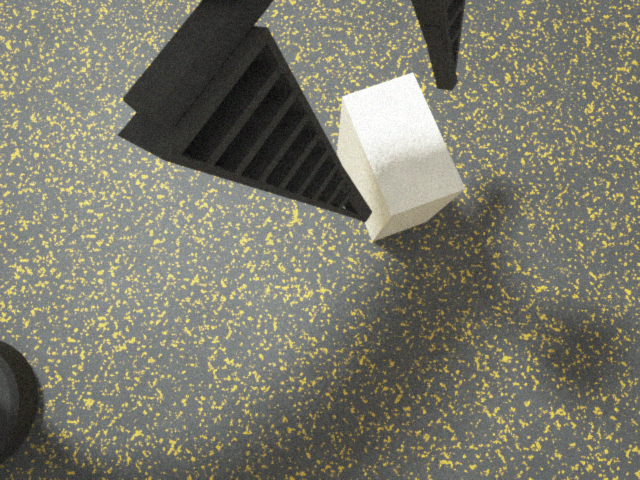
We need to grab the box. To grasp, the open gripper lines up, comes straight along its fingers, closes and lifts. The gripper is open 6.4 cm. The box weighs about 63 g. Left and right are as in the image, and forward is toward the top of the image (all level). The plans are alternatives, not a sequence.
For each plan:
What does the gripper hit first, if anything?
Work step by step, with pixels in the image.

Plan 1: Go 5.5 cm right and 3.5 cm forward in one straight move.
Path of the gripper's tip: (406, 147) to (527, 72)
Height above the table: 12.5 cm to 12.5 cm
Nothing is in the way.
Answer: Nothing

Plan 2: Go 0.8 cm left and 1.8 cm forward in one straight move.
Path of the gripper's tip: (406, 147) to (386, 107)
Height above the table: 12.5 cm to 12.5 cm
Nothing is in the way.
Answer: Nothing
